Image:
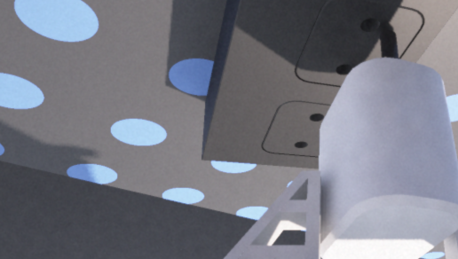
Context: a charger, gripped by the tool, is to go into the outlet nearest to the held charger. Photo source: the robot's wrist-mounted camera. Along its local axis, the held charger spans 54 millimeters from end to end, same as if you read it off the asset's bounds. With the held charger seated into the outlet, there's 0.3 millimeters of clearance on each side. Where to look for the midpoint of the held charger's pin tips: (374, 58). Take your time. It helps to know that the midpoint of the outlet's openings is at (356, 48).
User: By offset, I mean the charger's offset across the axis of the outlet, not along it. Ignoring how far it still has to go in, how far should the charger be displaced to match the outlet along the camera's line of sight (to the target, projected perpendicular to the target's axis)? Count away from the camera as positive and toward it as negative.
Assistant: -4.1 mm
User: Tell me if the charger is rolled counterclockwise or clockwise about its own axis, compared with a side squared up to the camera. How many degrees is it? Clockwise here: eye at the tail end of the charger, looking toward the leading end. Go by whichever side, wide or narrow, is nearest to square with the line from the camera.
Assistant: Clockwise, 25 degrees
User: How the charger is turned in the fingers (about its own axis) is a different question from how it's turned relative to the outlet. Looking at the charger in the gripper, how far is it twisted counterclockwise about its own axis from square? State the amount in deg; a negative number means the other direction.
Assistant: -19
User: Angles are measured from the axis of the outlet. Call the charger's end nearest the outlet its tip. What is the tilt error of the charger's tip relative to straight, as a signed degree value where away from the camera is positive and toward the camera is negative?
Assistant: +5°
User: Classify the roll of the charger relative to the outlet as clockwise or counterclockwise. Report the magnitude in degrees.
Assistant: Counterclockwise, 1 degree
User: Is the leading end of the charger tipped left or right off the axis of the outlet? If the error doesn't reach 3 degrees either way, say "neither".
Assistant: Right
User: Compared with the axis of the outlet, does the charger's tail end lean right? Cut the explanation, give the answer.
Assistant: No
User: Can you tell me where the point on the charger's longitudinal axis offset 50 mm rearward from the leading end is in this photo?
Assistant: (385, 223)
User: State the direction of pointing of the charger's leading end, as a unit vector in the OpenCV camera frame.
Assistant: [0.00, -0.81, 0.58]
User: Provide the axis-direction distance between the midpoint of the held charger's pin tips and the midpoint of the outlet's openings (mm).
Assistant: 1.1 mm
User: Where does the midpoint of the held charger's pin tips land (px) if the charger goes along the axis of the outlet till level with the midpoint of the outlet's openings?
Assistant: (373, 55)
